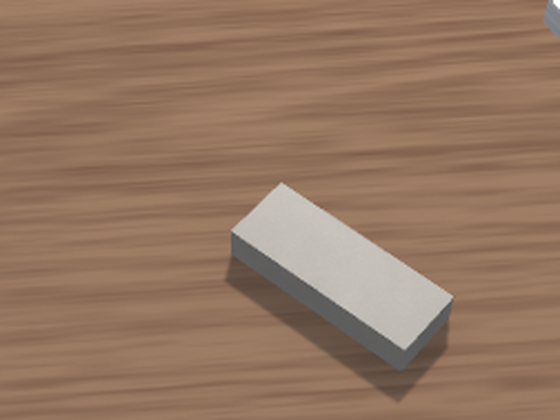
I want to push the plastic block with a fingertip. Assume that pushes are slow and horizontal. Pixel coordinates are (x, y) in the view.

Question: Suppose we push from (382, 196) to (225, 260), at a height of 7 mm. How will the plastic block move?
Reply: It slides, and turns counterclockwise by about 45° (seen from above).
